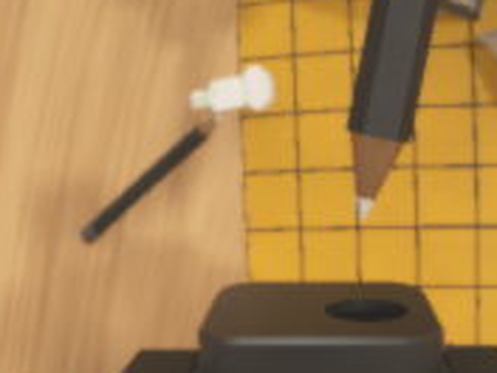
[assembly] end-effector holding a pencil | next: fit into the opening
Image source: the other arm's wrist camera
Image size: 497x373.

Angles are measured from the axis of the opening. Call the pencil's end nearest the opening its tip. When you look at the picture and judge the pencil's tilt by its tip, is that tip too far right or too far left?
The tip is too far left.
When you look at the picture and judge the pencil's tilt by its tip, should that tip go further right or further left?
The tip should go further right.
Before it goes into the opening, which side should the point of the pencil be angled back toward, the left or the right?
It should be angled back toward the right.
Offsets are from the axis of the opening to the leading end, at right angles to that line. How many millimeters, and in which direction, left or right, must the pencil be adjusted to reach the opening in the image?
0.9 mm, right
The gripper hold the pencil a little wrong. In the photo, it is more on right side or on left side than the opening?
Left side
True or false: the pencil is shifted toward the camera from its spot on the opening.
False
